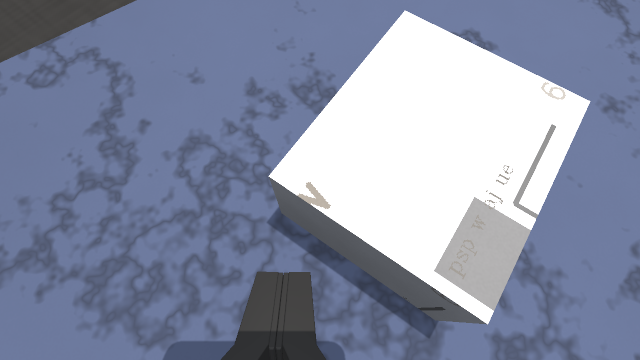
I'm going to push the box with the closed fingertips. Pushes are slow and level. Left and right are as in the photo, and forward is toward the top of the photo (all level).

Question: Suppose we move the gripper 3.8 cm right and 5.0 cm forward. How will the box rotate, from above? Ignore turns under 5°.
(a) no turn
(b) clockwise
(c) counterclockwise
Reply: b

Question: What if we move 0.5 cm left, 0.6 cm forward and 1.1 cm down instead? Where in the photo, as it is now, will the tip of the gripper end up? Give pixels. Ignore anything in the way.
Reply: (274, 269)

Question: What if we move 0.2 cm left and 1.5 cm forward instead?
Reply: (279, 238)

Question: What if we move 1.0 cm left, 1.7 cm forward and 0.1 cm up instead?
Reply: (255, 231)

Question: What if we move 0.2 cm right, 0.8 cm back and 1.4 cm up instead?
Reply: (285, 313)
